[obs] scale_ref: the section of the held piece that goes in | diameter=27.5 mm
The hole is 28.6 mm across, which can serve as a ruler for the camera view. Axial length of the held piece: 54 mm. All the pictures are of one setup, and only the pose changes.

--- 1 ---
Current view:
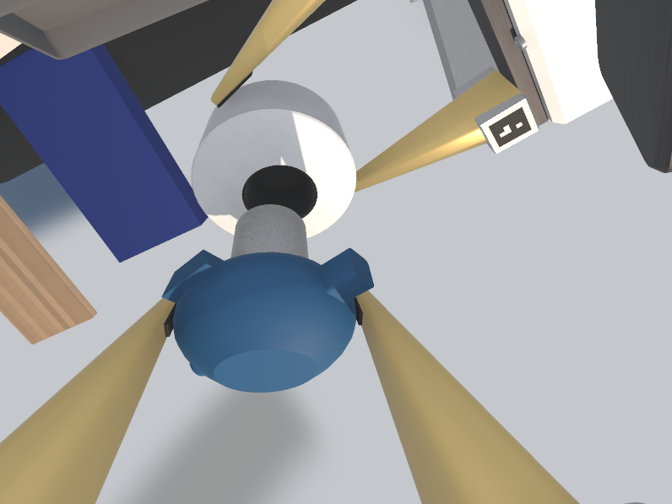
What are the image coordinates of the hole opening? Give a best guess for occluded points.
(280, 196)

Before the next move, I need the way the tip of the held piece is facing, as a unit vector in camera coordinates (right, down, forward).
[-0.09, -0.65, 0.76]

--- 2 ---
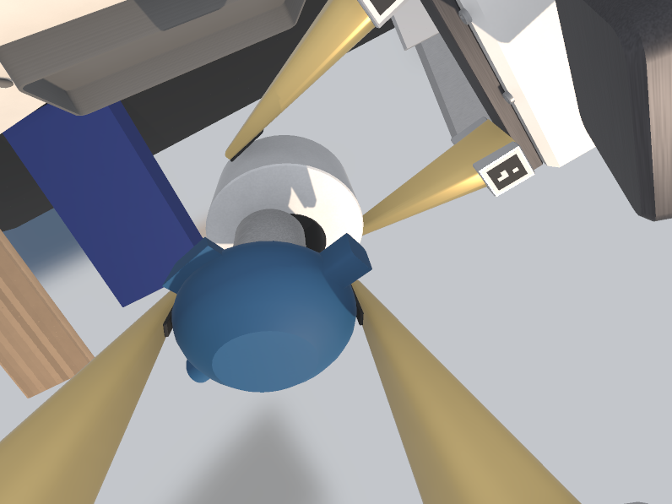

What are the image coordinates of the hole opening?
(290, 243)

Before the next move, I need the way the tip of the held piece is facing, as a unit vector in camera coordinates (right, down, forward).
[-0.10, -0.53, 0.84]

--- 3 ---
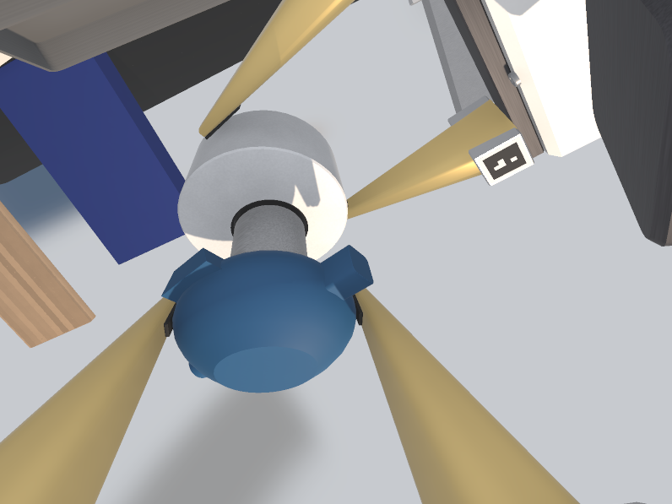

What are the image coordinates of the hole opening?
(270, 229)

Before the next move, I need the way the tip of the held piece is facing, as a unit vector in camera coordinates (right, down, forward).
[-0.10, -0.63, 0.77]
